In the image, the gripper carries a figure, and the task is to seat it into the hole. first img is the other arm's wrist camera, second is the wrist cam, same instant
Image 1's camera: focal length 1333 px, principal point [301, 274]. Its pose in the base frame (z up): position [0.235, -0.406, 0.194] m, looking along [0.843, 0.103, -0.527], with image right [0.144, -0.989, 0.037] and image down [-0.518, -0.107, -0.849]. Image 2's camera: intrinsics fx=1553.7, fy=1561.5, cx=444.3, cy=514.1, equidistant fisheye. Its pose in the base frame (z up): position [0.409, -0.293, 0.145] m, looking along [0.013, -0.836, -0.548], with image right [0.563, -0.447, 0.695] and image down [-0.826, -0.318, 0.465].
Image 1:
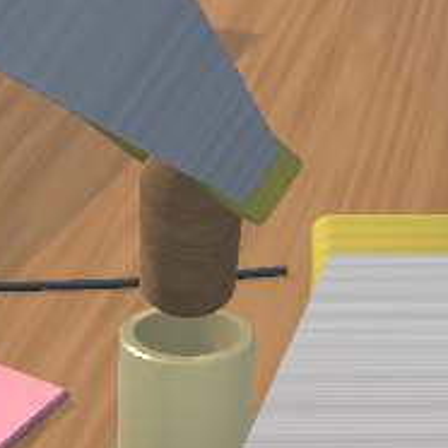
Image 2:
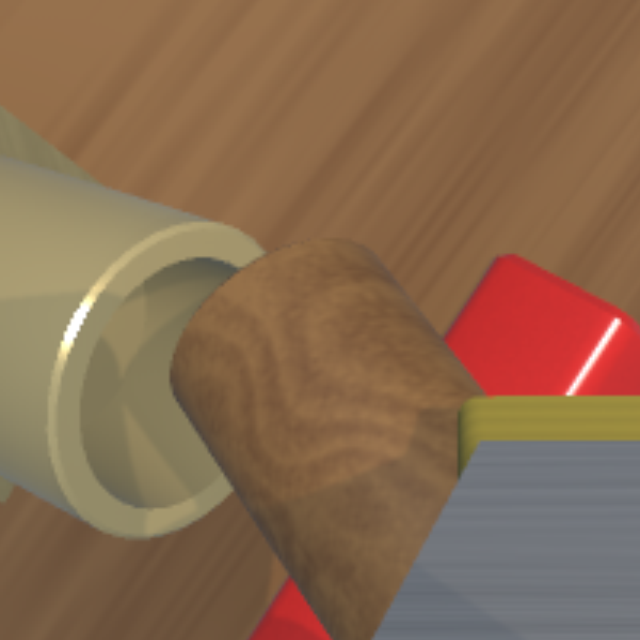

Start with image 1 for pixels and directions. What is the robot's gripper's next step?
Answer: Swing the figure's back end 27° farther from the camera, pivoting on its leading end. Move the figure 5.6 mm closer to the camera. Then guide it straight in.
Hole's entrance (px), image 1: [187, 331]
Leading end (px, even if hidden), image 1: [187, 281]
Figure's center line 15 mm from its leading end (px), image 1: [190, 219]
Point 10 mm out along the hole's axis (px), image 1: [188, 274]
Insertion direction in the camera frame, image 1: [-0.06, 0.92, 0.39]
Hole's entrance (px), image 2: [181, 385]
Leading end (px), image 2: [277, 328]
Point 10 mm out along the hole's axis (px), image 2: [289, 431]
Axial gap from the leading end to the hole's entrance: 6.2 mm
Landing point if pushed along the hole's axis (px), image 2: [209, 303]
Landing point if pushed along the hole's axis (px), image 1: [186, 316]
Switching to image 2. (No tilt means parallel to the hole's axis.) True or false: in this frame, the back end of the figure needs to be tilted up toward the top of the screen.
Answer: True
